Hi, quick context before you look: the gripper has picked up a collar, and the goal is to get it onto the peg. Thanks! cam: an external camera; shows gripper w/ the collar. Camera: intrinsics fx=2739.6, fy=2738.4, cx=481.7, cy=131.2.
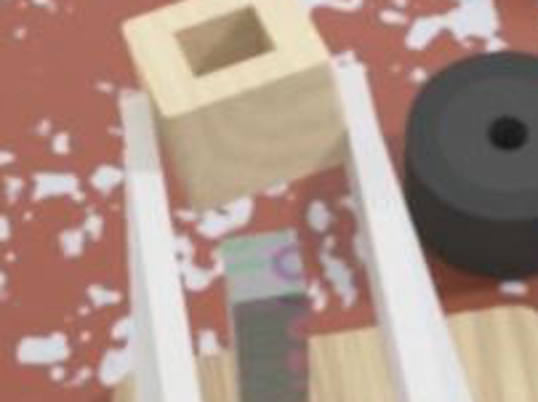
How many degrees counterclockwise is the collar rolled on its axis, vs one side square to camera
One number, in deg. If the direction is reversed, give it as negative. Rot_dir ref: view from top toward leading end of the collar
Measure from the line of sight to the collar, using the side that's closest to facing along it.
7
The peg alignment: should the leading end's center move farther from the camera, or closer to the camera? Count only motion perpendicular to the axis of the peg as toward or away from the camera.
farther
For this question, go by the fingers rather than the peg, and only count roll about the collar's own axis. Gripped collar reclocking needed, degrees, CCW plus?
-9°
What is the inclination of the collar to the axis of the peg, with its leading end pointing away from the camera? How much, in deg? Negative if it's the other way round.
-16
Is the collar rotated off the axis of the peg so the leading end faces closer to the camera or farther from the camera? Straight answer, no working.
closer
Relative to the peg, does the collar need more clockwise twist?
Yes.
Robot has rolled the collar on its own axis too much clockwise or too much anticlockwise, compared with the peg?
anticlockwise
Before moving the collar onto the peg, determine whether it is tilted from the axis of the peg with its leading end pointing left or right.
right
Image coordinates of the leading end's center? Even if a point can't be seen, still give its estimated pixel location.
[252, 139]
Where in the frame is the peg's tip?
[263, 265]
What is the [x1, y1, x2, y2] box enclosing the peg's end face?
[221, 228, 306, 302]
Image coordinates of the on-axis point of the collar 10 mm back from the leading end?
[236, 83]
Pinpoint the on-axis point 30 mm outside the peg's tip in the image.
[256, 153]
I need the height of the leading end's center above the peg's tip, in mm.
41
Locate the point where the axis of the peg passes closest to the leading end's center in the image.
[253, 108]
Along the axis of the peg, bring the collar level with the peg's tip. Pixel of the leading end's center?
[262, 295]
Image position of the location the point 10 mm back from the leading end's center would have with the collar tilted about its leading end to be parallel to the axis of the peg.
[249, 97]
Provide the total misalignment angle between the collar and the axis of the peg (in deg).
19
